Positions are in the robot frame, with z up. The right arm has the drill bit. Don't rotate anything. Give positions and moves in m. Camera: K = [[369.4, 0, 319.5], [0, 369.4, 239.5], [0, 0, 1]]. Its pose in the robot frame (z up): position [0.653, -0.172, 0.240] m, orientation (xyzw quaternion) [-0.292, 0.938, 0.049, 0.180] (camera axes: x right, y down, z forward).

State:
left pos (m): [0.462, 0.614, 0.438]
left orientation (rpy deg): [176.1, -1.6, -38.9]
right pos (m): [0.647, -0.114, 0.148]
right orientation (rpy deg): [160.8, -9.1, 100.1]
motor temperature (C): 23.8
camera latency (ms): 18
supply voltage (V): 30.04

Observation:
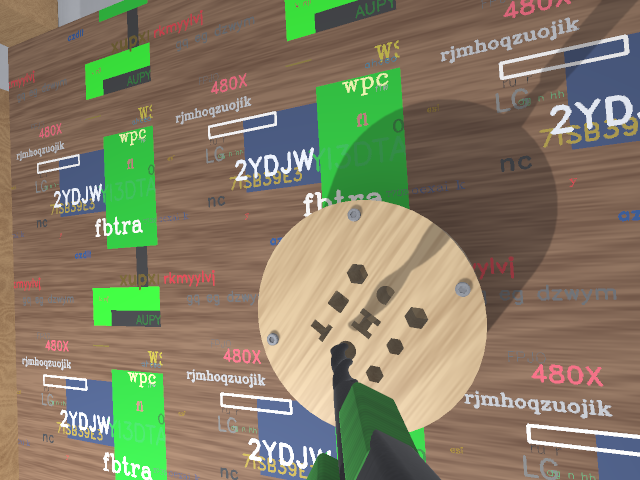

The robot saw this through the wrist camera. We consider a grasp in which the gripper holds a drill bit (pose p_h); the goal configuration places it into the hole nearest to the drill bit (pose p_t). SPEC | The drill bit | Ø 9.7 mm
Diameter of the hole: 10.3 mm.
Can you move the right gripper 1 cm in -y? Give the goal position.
[0.647, -0.124, 0.148]

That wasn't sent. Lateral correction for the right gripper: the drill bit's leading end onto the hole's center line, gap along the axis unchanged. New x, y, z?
[0.644, -0.112, 0.148]

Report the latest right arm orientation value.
[160.8, -9.1, 100.1]
